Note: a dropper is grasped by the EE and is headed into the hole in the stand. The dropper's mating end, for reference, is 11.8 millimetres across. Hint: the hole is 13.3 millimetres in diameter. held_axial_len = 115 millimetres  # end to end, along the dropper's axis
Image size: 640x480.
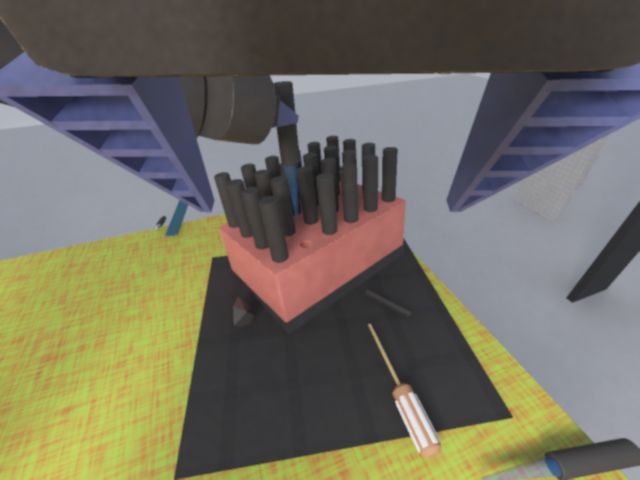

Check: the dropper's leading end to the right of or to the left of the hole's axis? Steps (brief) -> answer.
Tip at [296, 216], hole at [306, 244]
Gap along the axis ≈ 31.6 mm
Pushed straight in, it lands at [301, 243]
Its miss has a component of 5.1 px to the left
Scale that way ≈ 0.99 px/mm
Offset = 5.1 / 0.99 = 5.2 mm
Answer: Left

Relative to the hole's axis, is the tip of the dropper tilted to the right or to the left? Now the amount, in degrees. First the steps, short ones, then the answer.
Tip at [296, 216]
50 mm back along its center line: [291, 166]
If it were straight, that would be at [288, 166]
The difference has a component of 2.1 px to the right
At about 1.15 px/mm, that's 2.1 / 1.15 = 1.8 mm
Its tail end leans asin(1.8 / 50) = 2° that way, so its tip points to the left
Answer: 2 deg left

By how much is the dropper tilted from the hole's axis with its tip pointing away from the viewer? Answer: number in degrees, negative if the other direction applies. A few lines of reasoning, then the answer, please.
If it were straight, the dropper would be seen about 62° from end-on
It's seen about 60° from end-on
Its tail end leans 62 - 60 = 2° toward the viewer, so its tip points away from the viewer
Answer: +2
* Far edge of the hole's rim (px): [305, 240]
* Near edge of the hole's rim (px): [307, 247]
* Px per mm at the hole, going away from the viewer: 0.6
